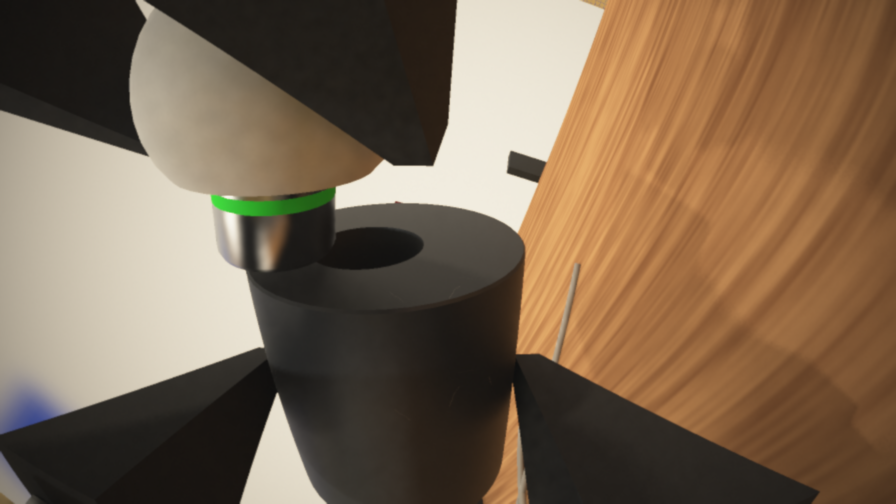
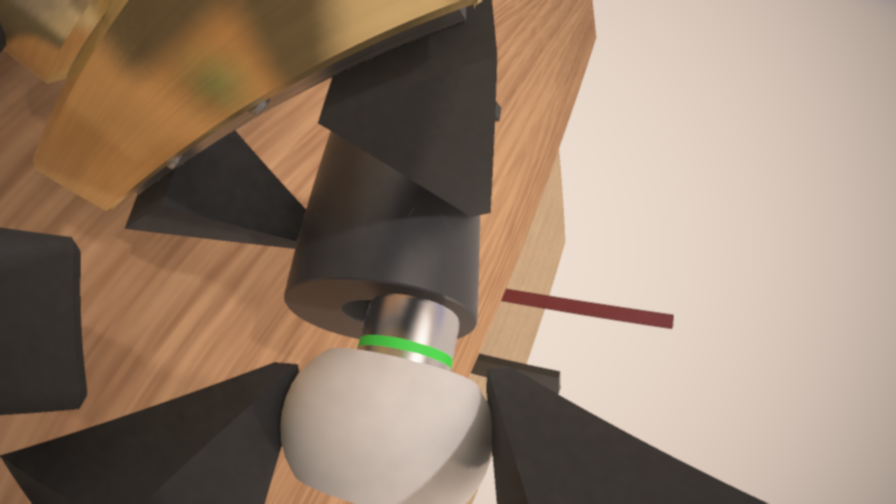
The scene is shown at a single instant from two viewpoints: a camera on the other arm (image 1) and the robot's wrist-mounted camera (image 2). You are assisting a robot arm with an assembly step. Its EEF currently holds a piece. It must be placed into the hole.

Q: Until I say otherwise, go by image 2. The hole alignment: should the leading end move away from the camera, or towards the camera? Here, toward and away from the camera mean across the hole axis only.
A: away
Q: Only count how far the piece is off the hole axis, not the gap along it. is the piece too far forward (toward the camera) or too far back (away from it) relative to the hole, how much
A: too far forward, 16 mm
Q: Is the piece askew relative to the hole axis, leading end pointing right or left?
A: right
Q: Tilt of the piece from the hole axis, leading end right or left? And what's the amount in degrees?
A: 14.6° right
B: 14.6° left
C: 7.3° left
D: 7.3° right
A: D
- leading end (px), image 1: (276, 244)
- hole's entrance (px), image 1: (366, 245)
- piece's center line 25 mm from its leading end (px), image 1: (272, 113)
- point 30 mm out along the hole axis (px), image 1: (358, 95)
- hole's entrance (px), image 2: (381, 314)
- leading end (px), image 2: (415, 312)
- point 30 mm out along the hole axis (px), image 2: (369, 417)
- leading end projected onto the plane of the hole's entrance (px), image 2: (416, 299)
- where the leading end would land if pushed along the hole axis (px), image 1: (279, 260)
